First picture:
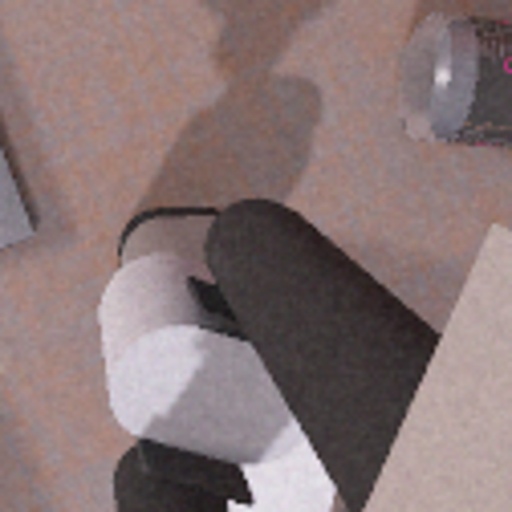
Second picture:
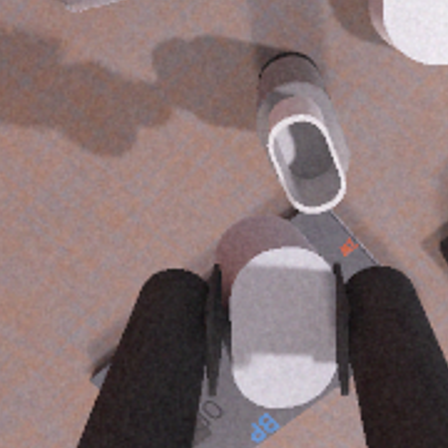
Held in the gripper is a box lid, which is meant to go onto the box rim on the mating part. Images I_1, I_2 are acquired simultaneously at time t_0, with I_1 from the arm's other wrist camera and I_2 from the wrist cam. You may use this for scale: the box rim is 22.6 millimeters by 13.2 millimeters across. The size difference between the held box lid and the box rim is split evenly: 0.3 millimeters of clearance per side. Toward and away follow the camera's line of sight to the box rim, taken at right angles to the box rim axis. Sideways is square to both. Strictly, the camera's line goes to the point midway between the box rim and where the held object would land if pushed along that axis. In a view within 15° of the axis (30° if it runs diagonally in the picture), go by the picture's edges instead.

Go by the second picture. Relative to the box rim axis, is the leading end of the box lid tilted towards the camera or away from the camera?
Away
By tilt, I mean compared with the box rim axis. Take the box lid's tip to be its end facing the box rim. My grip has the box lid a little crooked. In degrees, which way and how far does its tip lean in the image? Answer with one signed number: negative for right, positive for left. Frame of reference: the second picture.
12.1°
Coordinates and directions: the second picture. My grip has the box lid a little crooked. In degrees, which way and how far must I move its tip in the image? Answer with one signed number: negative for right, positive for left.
-12.1°
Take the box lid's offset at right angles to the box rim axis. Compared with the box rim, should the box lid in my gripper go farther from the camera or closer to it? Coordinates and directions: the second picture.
It should go closer to the camera.
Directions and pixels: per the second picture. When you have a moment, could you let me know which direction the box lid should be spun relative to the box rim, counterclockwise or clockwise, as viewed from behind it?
Counterclockwise
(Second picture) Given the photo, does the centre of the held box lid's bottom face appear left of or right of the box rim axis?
Left
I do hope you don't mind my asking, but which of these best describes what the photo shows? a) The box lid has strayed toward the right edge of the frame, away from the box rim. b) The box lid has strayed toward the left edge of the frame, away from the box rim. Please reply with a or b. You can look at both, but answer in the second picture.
b
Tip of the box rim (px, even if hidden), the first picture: (236, 355)
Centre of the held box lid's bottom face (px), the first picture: (193, 318)
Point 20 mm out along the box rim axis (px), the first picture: (258, 398)
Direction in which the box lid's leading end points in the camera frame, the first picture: [-0.04, -0.45, 0.89]
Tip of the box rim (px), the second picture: (307, 165)
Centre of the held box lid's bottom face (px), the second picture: (261, 284)
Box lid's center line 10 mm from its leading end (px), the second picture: (272, 305)
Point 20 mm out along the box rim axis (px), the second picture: (312, 195)
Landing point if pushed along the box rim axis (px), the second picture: (263, 229)
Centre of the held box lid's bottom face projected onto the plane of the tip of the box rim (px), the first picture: (173, 272)
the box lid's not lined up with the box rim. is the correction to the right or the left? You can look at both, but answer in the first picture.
to the right
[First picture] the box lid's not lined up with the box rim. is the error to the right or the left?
to the left
